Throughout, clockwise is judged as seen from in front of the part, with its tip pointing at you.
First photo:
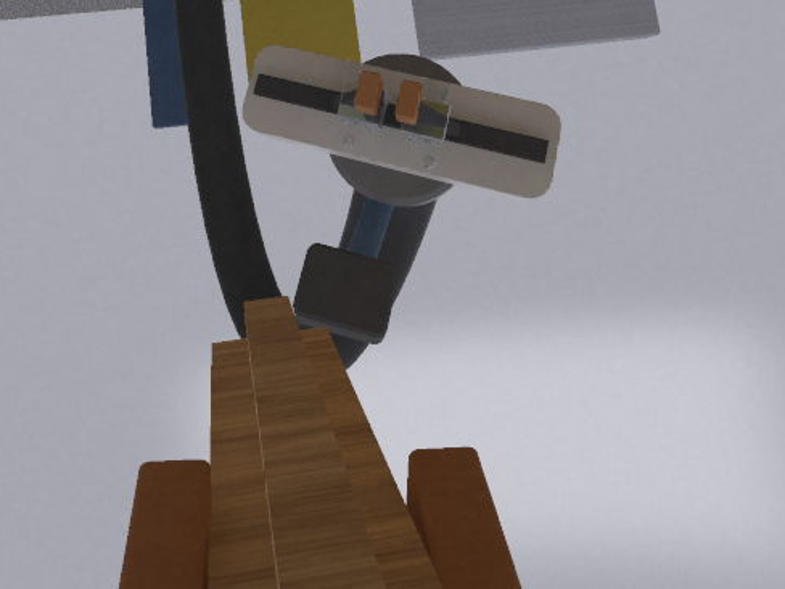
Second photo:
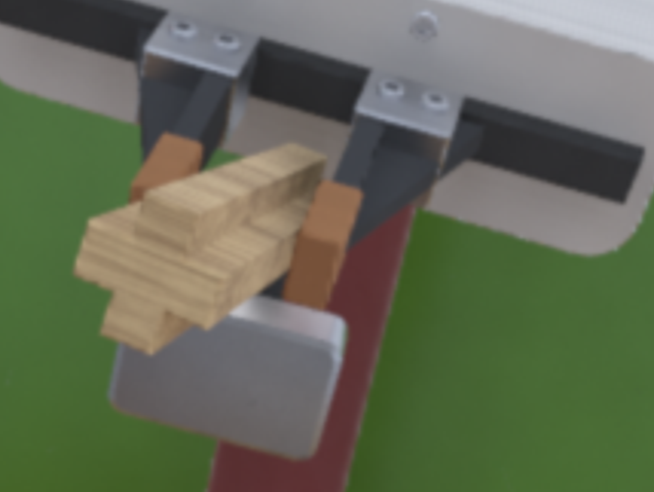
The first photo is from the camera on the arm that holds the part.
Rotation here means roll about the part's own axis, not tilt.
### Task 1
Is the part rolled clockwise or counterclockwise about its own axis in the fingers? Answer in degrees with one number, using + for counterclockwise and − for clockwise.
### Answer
-4.8

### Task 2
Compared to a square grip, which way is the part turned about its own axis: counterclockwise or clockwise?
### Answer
Clockwise

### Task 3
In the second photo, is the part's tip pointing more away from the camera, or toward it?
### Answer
Toward
